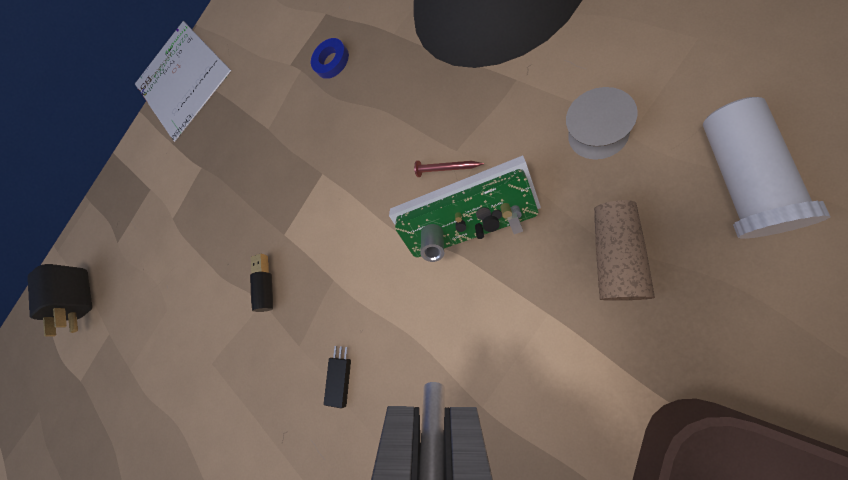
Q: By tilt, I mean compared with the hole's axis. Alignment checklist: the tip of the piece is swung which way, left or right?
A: right
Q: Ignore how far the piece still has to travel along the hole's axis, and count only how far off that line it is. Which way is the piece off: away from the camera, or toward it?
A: toward
